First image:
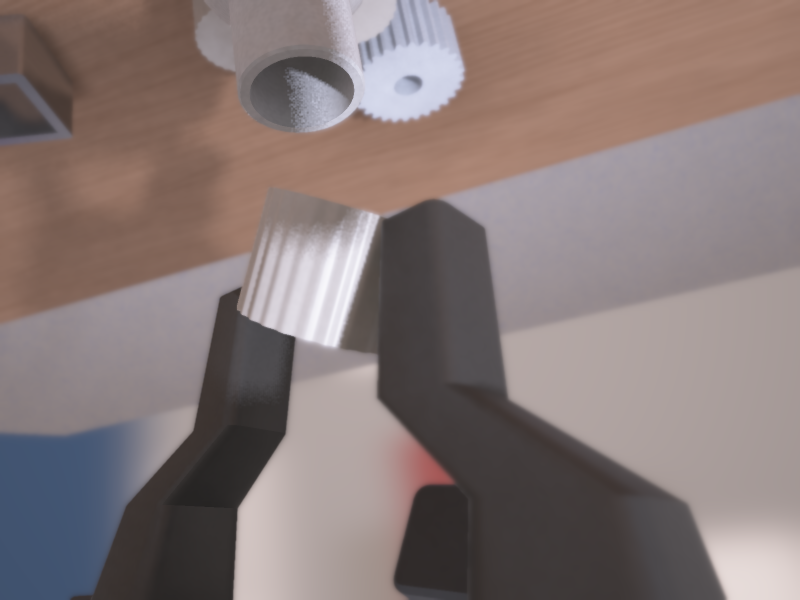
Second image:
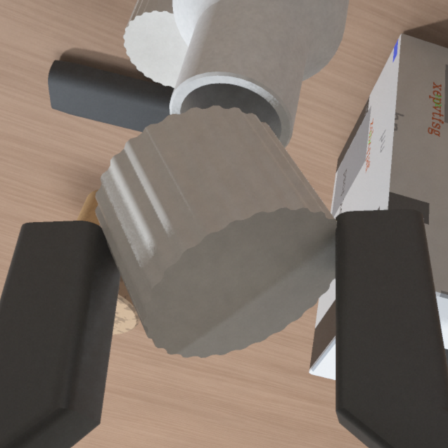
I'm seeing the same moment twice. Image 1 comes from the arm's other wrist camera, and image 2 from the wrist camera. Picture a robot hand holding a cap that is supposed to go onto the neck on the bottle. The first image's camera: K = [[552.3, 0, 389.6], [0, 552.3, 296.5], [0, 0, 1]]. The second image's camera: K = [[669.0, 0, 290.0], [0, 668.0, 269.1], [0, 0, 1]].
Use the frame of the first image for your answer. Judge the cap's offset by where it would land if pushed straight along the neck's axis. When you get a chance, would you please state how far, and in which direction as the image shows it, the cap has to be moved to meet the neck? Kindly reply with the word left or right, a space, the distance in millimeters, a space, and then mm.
left 4.7 mm

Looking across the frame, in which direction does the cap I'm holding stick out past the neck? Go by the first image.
To the right.

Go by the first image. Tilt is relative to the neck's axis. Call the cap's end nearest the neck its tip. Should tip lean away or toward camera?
away

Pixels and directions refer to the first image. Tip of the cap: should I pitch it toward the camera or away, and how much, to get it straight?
Away, 25°

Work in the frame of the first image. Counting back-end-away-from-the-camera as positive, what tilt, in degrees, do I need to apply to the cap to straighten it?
-25 degrees

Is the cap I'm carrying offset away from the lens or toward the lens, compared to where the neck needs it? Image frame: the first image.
It's offset away from the lens.

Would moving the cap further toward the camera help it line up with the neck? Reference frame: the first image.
Yes

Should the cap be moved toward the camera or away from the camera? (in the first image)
toward the camera

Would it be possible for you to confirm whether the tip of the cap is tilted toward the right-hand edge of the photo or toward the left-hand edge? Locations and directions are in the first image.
It is tilted toward the right-hand edge.

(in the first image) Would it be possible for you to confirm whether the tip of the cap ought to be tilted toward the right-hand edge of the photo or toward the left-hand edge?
It ought to be tilted toward the left-hand edge.
